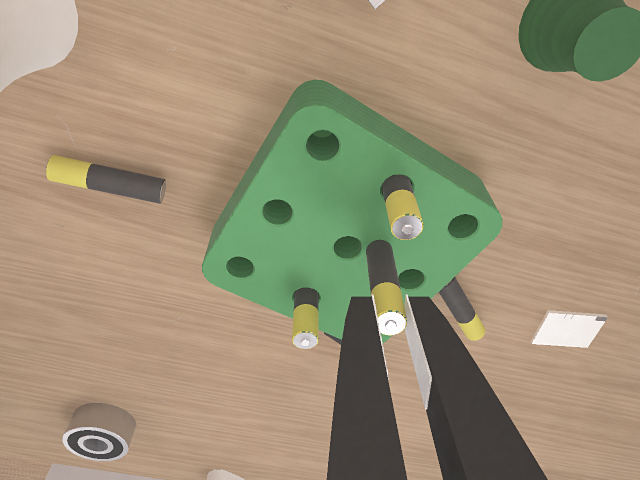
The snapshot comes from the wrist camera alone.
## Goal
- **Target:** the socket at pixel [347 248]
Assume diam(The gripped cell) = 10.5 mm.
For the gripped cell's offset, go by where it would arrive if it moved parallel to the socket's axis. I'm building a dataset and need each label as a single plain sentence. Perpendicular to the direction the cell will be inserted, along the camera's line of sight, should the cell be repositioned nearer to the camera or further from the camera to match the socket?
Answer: It should be repositioned nearer to the camera.
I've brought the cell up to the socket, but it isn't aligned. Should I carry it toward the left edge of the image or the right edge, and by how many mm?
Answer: The left edge, 12.2 mm
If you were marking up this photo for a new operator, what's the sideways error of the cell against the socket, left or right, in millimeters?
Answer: Right, 12.2 mm
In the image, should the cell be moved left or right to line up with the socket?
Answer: Left
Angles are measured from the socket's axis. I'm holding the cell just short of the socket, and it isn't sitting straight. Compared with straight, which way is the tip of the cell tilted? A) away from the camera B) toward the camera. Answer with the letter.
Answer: A
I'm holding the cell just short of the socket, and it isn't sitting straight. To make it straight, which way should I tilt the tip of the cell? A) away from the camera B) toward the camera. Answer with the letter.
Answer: B
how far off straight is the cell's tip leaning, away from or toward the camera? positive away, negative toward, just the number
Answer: +6°
